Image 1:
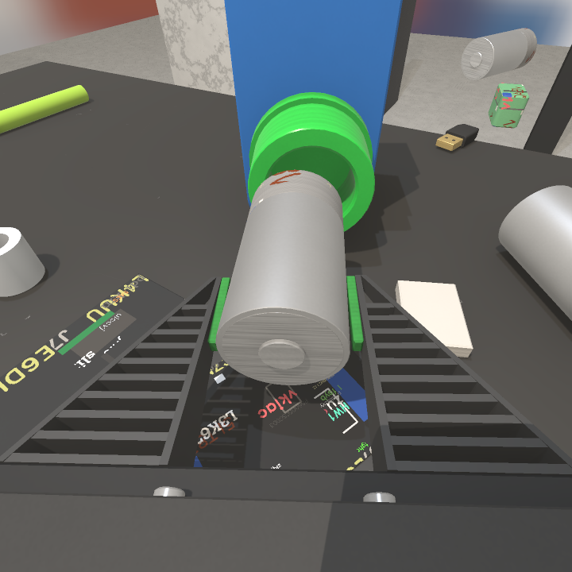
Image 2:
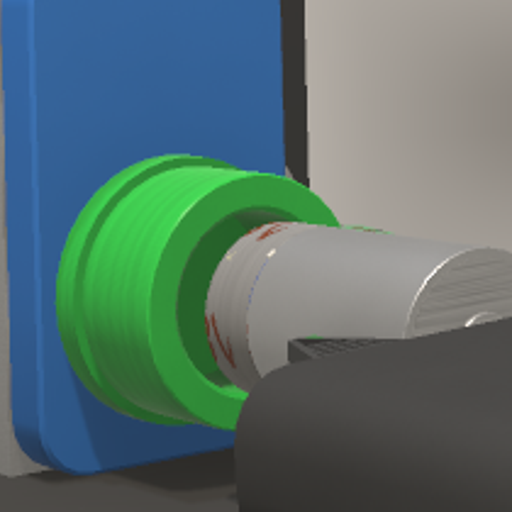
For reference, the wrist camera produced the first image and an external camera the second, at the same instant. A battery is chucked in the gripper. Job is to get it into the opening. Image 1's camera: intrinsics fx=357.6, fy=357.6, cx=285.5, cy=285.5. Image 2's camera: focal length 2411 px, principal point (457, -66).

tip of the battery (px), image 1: (296, 211)
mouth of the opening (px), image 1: (310, 191)
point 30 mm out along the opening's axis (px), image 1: (311, 239)
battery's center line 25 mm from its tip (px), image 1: (292, 256)
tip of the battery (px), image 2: (279, 309)
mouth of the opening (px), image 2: (256, 302)
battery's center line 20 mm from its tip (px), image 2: (340, 320)
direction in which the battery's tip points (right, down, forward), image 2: [-0.62, 0.02, 0.79]
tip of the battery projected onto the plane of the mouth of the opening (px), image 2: (233, 301)
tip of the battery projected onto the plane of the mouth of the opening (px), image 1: (297, 190)

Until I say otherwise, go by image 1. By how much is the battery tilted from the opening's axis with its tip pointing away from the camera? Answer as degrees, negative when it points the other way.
0.6

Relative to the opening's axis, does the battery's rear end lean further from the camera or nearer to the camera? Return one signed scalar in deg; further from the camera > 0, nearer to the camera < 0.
-0.6

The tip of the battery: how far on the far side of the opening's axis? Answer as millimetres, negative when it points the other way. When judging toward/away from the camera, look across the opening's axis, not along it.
-0.8

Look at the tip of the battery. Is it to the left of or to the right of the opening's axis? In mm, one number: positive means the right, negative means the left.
-5.2

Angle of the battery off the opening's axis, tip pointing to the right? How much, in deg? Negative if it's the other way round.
2.4

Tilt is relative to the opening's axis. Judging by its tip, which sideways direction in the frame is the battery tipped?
Right

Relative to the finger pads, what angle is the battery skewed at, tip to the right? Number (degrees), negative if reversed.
2.4

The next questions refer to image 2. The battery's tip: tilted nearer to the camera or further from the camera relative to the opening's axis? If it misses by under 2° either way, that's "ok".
further

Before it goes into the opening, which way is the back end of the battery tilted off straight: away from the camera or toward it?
The back end is tilted 2.5° toward the camera.
